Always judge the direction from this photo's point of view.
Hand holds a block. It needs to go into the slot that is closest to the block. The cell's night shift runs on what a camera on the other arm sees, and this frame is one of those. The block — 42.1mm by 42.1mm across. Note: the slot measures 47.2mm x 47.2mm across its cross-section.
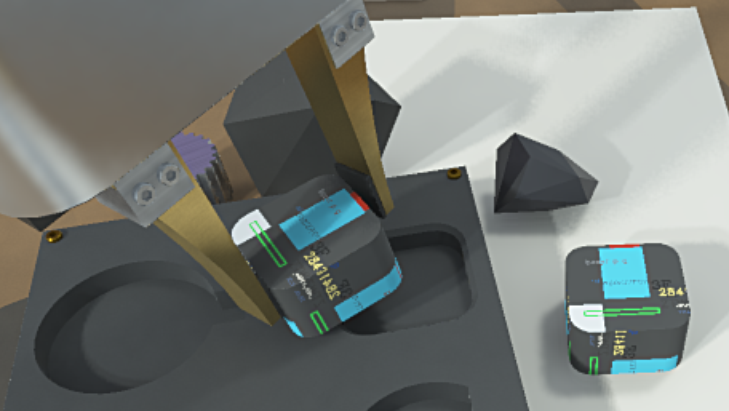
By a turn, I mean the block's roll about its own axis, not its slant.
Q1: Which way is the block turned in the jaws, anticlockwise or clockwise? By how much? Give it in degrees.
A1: 20° clockwise
